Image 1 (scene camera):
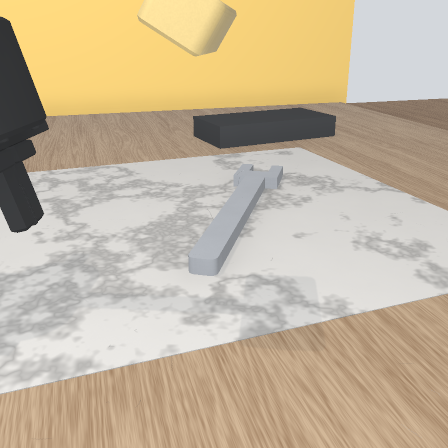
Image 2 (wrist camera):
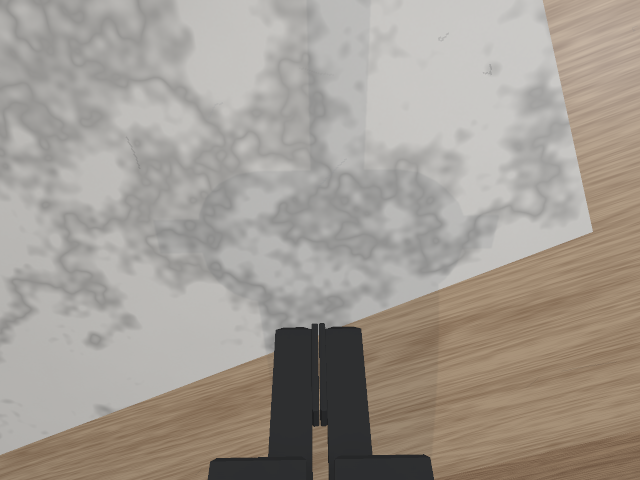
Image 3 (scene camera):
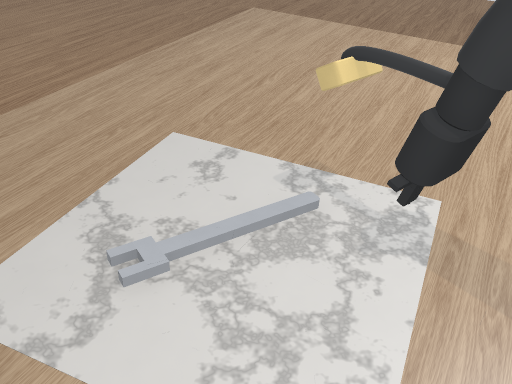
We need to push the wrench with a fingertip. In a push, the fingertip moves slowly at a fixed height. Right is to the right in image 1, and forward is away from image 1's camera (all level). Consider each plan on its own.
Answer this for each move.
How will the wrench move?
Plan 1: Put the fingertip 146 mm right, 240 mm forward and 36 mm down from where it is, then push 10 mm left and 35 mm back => It slides along with almost no turn.
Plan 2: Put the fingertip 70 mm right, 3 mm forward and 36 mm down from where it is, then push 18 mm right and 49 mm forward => It slides along with almost no turn.
